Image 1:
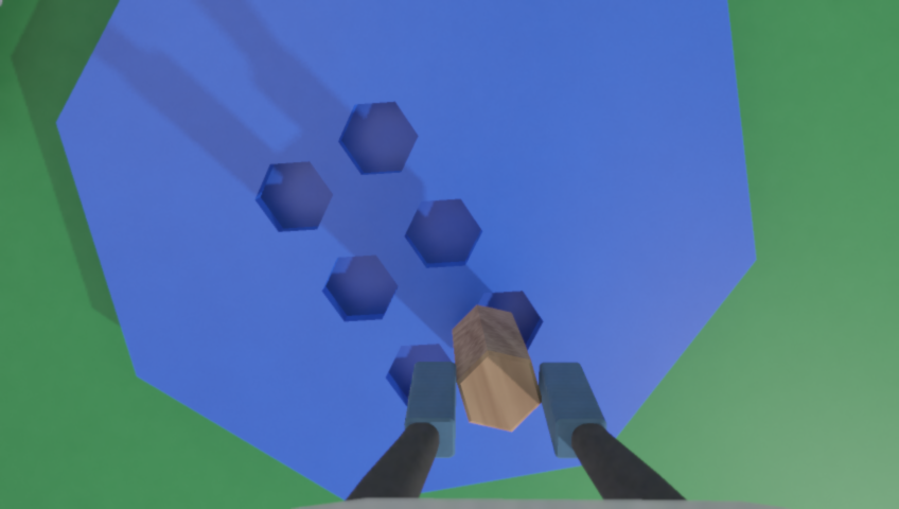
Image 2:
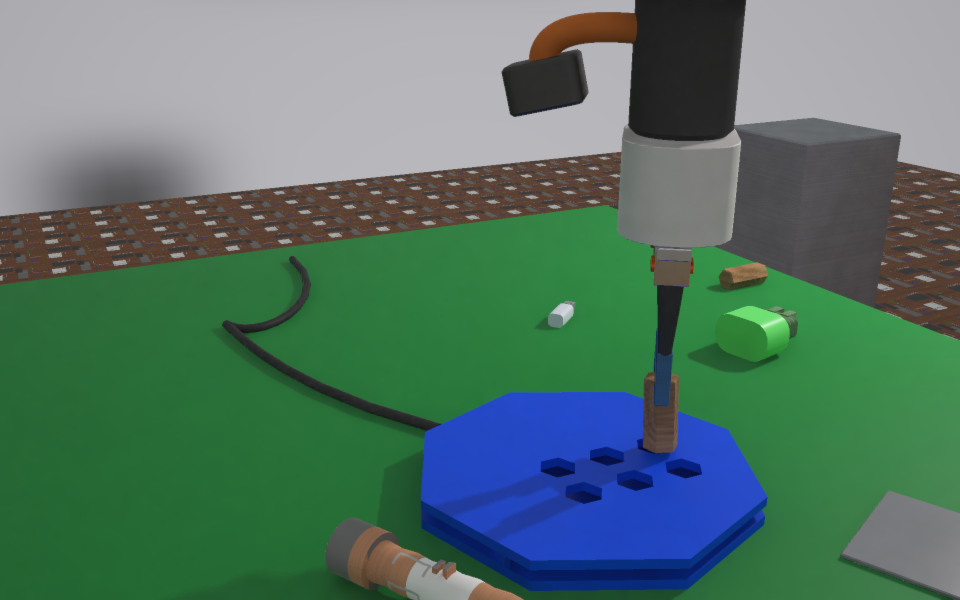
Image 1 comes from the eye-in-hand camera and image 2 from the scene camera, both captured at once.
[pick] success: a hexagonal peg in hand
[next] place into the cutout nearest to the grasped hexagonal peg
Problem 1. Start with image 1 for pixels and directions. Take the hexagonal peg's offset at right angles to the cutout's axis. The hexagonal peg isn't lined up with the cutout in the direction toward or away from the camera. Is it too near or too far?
Too far
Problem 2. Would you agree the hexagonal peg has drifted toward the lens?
No
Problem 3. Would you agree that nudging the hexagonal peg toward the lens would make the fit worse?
No
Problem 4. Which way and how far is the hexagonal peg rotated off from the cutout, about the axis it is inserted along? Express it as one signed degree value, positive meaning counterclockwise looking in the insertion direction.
-18°
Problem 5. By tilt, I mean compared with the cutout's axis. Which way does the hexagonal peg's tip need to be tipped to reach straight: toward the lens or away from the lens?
Toward the lens, by 2°.
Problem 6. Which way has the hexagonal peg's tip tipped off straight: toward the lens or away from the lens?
Away from the lens, by 2°.
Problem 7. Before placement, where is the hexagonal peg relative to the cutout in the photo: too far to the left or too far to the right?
It's too far to the left.
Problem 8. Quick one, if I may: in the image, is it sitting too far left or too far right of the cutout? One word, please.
left
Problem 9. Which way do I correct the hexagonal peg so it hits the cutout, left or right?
right
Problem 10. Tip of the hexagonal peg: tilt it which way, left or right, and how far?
2° to the right
